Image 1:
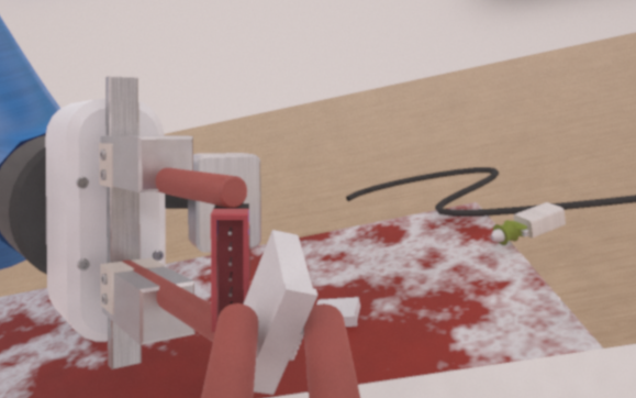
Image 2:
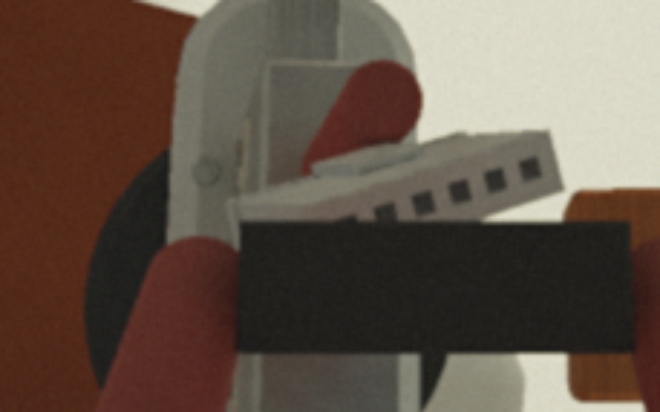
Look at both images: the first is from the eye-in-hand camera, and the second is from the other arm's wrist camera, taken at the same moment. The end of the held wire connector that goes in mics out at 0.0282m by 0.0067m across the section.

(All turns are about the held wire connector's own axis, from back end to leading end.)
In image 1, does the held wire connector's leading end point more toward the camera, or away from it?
Away
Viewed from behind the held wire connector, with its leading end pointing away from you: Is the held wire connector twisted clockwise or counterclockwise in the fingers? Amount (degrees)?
Clockwise, 19°
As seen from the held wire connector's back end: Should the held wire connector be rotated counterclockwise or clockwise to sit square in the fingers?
Counterclockwise
